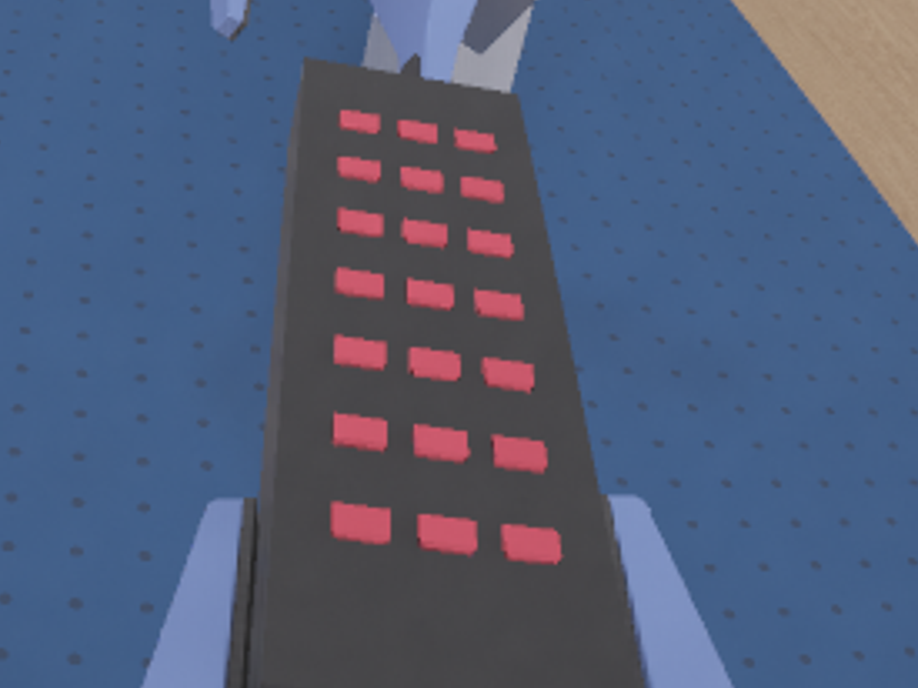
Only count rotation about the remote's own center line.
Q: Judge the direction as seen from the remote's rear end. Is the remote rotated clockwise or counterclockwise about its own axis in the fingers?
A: clockwise
